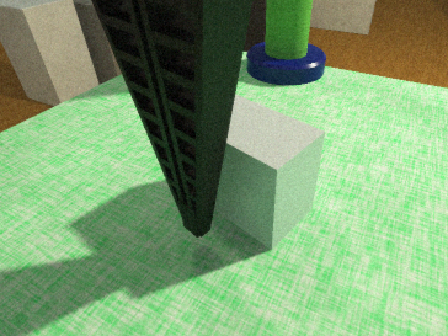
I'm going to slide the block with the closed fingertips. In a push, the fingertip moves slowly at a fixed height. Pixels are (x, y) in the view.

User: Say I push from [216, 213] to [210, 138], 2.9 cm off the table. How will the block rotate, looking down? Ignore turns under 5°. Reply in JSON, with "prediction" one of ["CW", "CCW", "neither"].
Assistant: {"prediction": "CW"}
